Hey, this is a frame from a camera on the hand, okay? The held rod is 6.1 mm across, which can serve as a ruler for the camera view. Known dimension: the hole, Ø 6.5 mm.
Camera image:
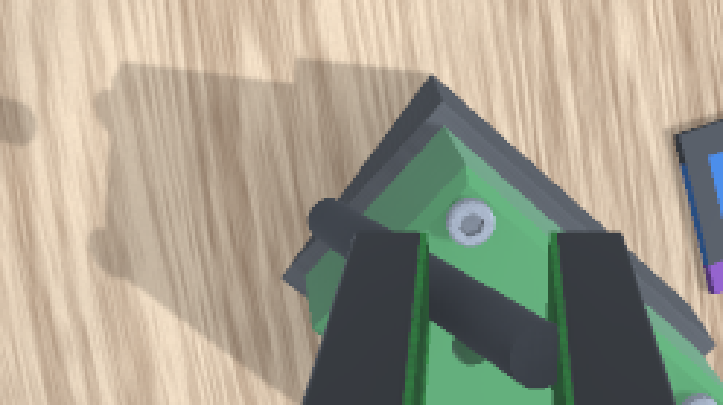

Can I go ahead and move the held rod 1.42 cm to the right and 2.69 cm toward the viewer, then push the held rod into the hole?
No. That move goes the wrong way. Swing the held rod's tail end 15° to the left and 5° away from the viewer, pivoting on its tip. Shift the held rod 1.42 cm to the right and 2.69 cm away from the viewer. Then guide it straight in.
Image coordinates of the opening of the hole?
(473, 345)
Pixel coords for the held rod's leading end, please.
(328, 219)
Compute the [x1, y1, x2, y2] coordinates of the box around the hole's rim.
[451, 326, 494, 365]
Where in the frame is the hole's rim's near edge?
(467, 327)
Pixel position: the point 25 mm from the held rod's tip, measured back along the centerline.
(387, 257)
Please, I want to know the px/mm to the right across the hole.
6.7
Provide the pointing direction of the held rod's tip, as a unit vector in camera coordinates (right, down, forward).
[-0.40, -0.17, 0.90]
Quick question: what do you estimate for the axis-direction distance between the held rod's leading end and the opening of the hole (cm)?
0.25
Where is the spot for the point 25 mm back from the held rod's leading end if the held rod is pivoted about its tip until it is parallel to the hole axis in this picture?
(343, 292)
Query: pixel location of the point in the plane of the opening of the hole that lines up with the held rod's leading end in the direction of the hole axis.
(327, 213)
